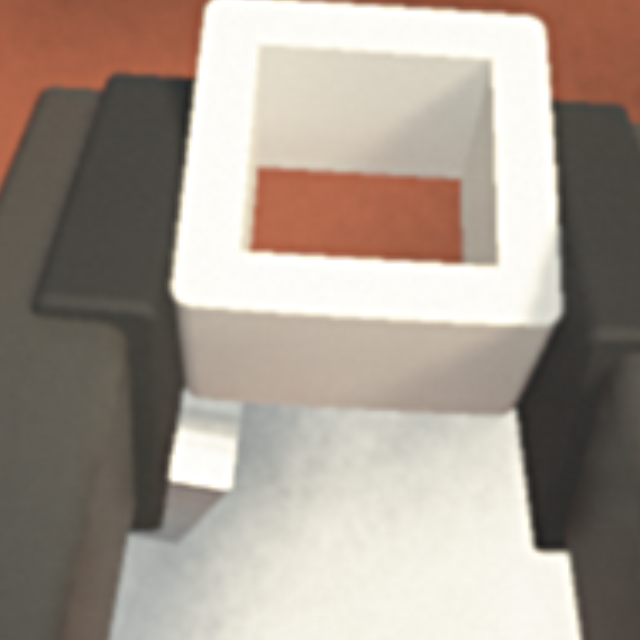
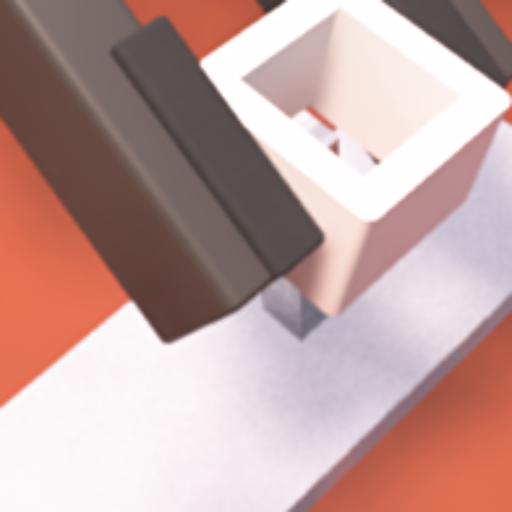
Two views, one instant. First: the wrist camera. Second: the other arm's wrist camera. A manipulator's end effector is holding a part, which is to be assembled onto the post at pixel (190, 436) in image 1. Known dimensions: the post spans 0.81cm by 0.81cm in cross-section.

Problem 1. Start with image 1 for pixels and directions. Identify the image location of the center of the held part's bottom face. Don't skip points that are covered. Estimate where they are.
(356, 263)

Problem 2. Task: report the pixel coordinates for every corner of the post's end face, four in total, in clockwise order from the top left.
(152, 384), (242, 400), (229, 489), (137, 472)

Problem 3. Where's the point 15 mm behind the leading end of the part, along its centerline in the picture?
(370, 169)

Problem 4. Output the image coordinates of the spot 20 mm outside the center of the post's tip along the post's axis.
(222, 382)

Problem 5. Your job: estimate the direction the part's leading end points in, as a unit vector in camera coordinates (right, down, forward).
[-0.01, 0.57, 0.82]

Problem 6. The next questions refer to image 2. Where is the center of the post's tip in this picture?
(295, 137)

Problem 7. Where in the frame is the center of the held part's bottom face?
(318, 187)

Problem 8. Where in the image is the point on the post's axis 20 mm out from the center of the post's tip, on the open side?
(292, 36)

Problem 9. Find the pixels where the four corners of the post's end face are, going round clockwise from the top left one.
(251, 138), (294, 103), (339, 136), (296, 173)

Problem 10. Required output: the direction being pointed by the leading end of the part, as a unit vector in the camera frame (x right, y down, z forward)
[-0.14, 0.69, 0.71]

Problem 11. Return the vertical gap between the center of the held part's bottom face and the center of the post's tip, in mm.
12.6 mm

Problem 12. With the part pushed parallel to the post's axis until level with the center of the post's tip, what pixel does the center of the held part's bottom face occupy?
(319, 247)

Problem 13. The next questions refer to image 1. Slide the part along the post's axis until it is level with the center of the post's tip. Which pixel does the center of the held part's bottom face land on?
(324, 308)

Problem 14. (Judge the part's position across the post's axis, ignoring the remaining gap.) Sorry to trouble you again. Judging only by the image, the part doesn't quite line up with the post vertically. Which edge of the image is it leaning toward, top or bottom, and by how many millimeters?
Top, 12.4 mm

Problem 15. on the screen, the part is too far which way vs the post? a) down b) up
b

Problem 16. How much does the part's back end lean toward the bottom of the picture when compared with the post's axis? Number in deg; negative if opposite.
-7.9

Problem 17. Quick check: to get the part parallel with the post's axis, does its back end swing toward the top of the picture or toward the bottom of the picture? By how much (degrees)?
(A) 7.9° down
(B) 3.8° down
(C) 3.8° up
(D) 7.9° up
A

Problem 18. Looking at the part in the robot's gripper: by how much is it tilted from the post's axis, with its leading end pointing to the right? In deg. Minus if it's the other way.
+9.1

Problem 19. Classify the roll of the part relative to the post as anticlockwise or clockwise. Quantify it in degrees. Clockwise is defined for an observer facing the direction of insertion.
anticlockwise, 3.2°

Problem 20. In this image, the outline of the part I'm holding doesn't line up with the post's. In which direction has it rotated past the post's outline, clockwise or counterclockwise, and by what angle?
Counterclockwise, 3.2°.
